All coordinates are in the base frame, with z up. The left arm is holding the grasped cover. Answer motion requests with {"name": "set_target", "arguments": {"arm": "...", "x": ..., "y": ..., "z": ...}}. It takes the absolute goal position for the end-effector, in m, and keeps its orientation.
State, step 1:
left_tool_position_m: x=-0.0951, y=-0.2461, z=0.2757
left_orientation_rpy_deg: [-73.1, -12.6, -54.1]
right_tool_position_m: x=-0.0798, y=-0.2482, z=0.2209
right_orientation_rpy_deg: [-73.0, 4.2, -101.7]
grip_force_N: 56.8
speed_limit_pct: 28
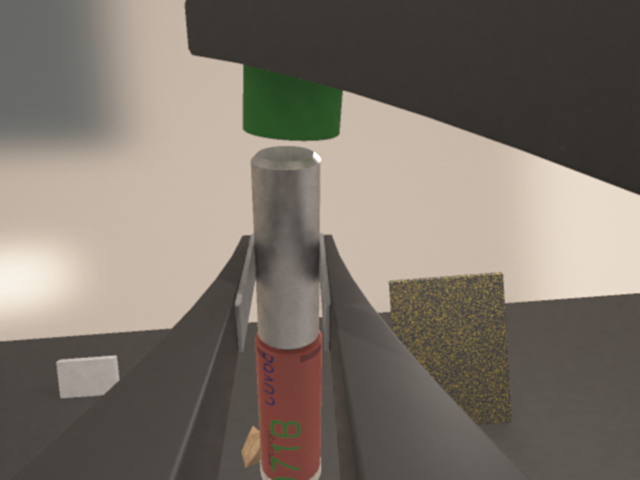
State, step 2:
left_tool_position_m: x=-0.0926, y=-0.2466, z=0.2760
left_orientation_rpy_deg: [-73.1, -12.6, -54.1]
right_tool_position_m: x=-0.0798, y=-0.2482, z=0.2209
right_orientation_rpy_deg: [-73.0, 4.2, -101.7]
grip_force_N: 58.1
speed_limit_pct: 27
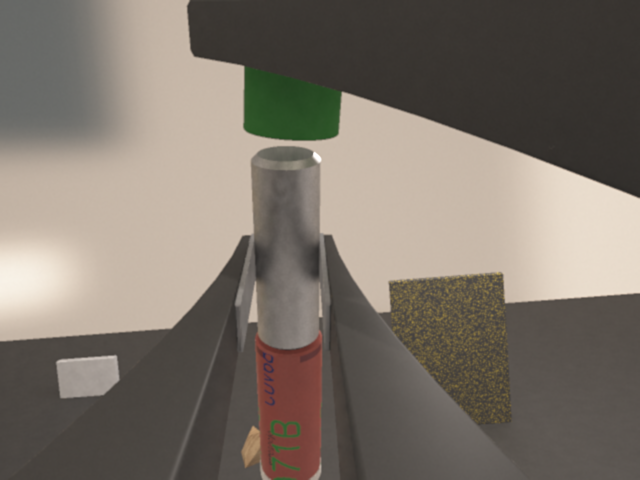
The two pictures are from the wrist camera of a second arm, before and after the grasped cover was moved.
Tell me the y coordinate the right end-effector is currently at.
-0.2482
